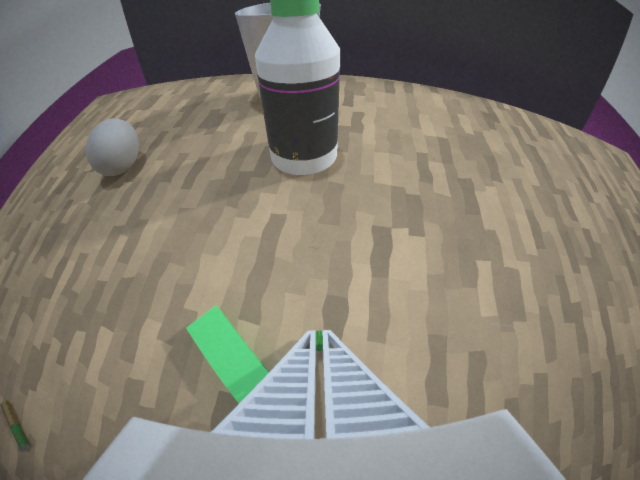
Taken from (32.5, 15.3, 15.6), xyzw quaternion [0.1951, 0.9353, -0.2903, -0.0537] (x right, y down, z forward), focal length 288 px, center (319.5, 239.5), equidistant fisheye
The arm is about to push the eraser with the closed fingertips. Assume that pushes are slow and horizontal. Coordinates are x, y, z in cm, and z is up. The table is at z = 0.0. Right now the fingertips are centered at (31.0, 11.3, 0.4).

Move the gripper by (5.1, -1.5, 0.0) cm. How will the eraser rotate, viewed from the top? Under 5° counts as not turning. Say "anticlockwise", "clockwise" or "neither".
anticlockwise

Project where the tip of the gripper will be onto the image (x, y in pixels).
(223, 341)
